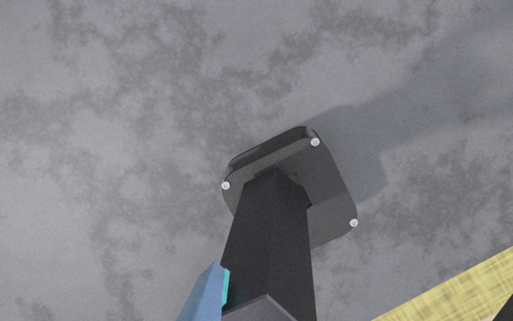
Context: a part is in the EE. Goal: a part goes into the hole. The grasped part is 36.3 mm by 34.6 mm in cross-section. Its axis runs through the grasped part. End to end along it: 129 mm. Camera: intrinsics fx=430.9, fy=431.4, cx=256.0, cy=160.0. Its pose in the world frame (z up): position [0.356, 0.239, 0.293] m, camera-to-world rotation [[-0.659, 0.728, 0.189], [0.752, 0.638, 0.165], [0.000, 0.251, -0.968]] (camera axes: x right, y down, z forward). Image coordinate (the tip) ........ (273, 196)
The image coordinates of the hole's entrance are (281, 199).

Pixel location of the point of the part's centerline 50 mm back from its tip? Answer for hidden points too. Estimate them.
(269, 233)
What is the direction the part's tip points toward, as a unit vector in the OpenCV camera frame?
[0.07, -0.28, 0.96]
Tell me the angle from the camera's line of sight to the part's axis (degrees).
21 degrees
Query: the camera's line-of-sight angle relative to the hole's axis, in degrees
20 degrees
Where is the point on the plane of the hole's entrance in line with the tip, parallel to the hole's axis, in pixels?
(272, 191)
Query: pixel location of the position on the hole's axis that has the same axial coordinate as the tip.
(282, 204)
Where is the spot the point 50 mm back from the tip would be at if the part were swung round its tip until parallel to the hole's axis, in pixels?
(276, 230)
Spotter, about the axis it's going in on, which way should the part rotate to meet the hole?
Clockwise
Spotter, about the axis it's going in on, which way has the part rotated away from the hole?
Counterclockwise
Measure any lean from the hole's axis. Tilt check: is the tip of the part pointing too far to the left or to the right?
right
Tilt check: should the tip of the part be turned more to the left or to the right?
left
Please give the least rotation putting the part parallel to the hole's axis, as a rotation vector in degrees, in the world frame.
[-2, -4, 0]
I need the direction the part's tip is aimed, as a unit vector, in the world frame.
[-0.08, 0.03, -1.00]
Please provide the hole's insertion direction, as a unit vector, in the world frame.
[0.00, 0.00, -1.00]
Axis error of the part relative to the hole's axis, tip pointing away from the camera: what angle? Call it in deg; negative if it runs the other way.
-1
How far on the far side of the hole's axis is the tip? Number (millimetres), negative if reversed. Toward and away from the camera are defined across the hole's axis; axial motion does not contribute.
-6.1
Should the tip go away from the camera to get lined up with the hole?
yes
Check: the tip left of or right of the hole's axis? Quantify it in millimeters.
left, 4.8 mm
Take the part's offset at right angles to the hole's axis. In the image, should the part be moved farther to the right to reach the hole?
Yes
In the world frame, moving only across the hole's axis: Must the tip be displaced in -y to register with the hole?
no
